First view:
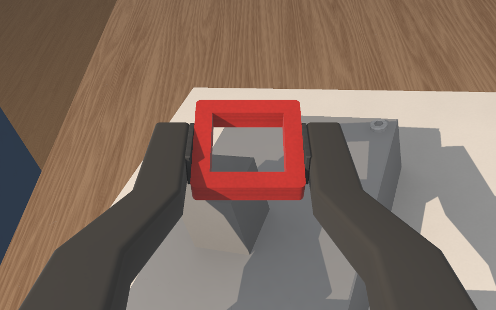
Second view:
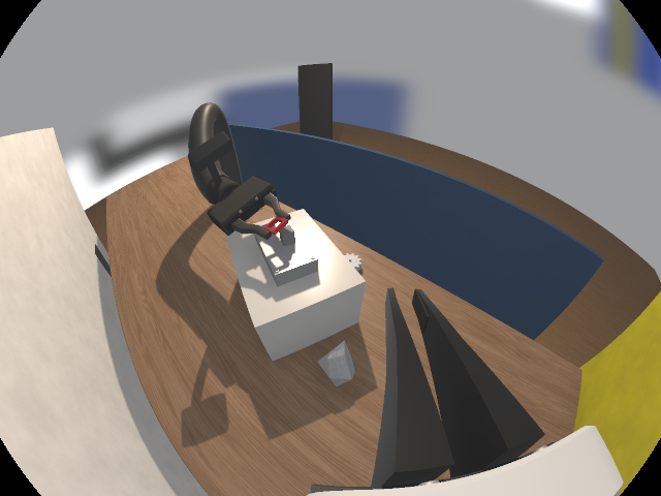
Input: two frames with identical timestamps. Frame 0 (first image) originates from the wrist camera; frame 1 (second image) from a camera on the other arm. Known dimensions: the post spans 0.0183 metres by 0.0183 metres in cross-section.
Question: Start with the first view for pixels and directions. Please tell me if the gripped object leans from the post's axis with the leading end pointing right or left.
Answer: left
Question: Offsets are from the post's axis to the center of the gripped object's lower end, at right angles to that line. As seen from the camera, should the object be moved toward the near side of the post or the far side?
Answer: far
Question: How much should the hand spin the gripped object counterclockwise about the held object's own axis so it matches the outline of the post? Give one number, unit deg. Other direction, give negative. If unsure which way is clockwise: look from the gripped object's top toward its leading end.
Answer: -19
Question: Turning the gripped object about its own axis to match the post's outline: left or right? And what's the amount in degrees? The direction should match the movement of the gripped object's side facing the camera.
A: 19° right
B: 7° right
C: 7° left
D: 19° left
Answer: D
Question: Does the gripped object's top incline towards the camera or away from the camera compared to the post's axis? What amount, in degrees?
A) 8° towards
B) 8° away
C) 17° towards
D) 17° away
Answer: C
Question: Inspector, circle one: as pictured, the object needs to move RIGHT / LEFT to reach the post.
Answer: Left
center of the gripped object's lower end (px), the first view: x=248, y=155
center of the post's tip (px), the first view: x=213, y=176
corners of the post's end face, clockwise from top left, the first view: x=198, y=153, x=254, y=157, x=230, y=203, x=172, y=197
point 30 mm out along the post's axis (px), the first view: x=181, y=91
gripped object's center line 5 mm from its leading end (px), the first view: x=248, y=144
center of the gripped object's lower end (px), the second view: x=276, y=226
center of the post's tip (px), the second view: x=286, y=229
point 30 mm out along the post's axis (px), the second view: x=283, y=212
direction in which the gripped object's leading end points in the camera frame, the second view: [0.33, 0.70, 0.63]
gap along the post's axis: 9.6 mm
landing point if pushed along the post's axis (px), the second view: x=277, y=232
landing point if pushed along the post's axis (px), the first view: x=256, y=181
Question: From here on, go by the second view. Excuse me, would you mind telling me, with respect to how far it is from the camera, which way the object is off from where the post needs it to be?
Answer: Too near the camera
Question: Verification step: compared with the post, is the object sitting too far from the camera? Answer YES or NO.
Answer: NO
